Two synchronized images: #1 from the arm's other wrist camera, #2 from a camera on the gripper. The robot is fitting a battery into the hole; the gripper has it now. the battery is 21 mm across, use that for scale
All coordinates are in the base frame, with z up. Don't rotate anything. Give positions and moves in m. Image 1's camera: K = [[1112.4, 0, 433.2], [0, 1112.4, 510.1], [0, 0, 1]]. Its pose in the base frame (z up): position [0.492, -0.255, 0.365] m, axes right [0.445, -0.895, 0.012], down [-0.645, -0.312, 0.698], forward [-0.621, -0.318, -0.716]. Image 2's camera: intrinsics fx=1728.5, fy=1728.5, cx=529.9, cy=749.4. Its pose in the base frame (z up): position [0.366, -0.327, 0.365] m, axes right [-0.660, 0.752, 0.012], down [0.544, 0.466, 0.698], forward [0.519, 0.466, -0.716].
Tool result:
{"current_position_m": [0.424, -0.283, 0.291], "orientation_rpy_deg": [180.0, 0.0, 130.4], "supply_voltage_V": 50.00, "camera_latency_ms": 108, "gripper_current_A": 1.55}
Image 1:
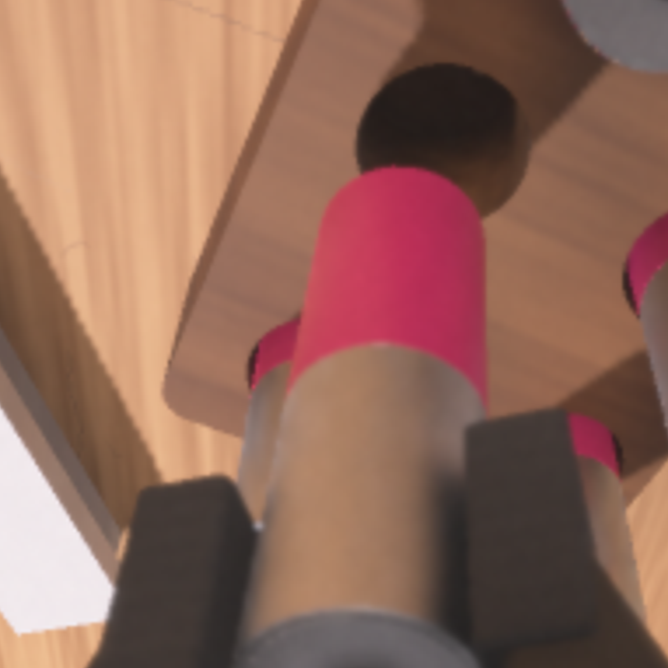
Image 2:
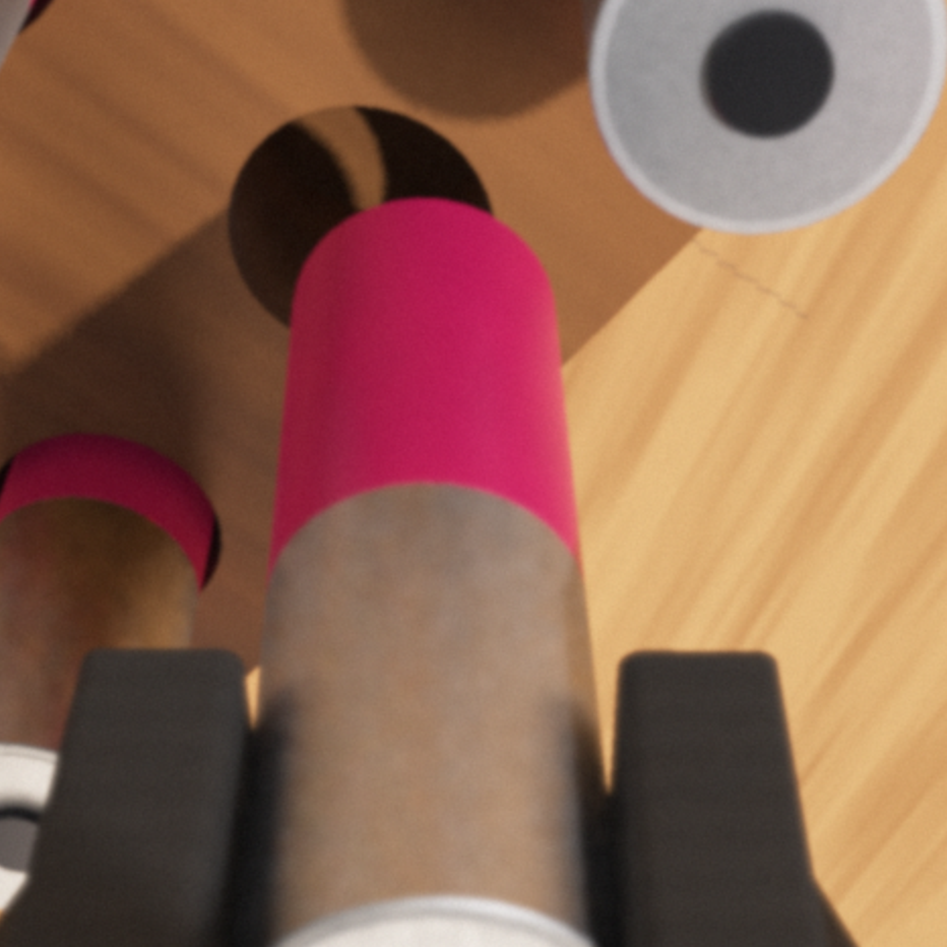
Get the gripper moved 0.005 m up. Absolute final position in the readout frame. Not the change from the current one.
[0.424, -0.283, 0.296]
